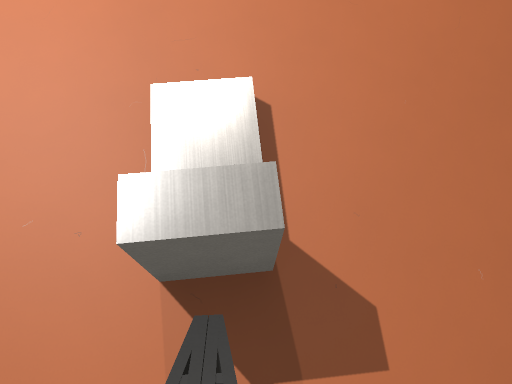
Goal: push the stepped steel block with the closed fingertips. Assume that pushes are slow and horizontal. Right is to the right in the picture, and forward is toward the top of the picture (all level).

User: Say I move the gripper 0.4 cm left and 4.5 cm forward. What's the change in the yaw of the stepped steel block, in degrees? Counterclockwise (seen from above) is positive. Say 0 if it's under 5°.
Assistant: 0

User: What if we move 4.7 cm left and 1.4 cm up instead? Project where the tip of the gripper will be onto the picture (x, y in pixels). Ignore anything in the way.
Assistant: [6, 326]

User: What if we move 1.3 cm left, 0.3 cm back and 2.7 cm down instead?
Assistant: [177, 343]

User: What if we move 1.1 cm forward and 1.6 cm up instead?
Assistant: [206, 279]

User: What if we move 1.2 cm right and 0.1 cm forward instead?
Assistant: [255, 325]
